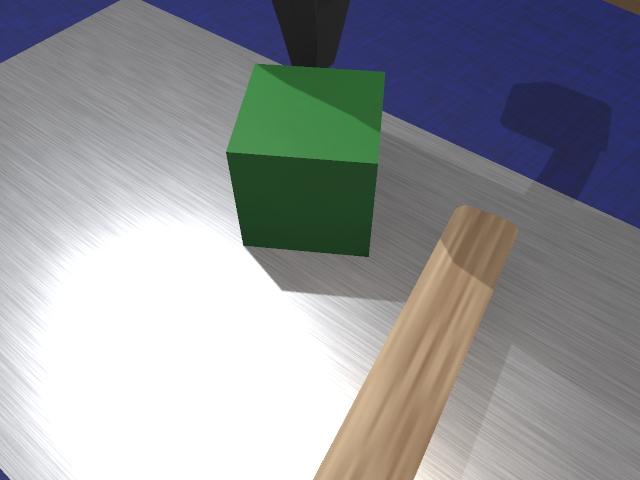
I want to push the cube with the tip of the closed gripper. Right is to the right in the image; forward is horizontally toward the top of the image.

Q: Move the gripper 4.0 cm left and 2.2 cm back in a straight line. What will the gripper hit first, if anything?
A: The cube
